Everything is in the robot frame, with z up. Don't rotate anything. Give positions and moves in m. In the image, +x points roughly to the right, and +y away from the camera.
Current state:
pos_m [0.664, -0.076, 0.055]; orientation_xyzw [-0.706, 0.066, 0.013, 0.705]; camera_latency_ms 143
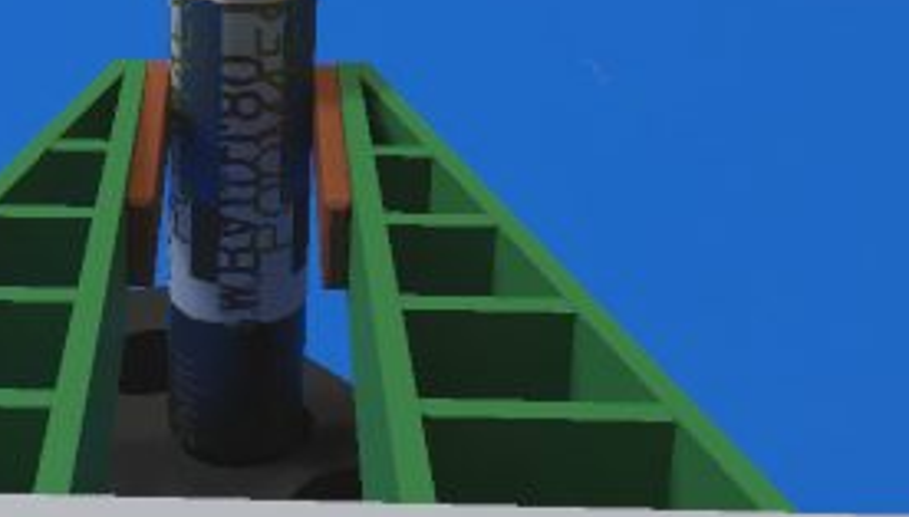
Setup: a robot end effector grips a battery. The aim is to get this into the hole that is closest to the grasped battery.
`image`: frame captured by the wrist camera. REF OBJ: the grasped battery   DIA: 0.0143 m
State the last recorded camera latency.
143 ms

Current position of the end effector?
[0.664, -0.076, 0.055]

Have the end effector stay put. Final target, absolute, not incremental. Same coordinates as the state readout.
[0.664, -0.076, 0.055]
